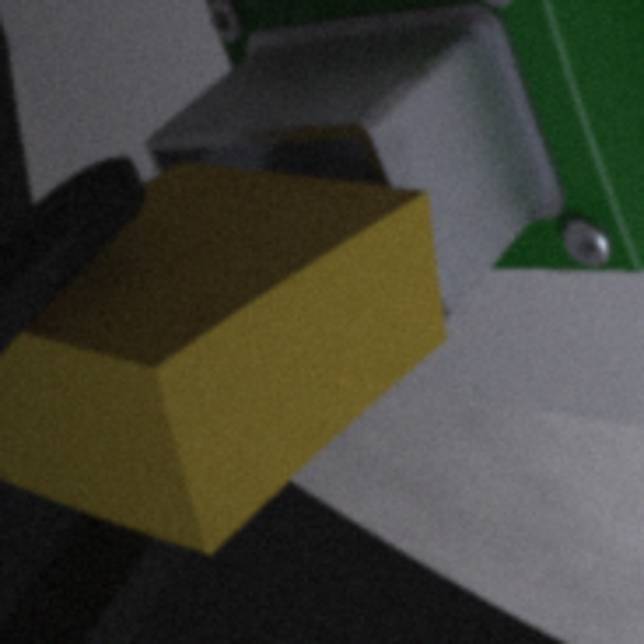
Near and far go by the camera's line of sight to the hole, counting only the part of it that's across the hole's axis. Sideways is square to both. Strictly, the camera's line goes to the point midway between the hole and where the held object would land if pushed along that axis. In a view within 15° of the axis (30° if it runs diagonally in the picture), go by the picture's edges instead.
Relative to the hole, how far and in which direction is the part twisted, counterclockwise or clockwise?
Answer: It's twisted 9.4° clockwise.
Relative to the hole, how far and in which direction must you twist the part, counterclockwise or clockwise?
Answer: Twist it 9.4° counterclockwise.
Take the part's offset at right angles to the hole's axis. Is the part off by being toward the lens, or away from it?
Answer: Toward the lens, 9.4 mm.
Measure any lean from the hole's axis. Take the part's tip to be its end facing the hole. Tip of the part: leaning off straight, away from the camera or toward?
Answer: Away
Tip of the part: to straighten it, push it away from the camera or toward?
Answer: Toward
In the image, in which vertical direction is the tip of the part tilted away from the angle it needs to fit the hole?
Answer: Down
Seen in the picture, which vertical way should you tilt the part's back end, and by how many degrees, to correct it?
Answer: Down, 10.0°
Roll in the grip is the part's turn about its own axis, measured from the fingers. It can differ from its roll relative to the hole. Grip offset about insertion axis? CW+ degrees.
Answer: +10.5°
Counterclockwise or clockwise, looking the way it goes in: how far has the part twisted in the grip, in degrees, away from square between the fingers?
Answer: clockwise, 10.5 degrees
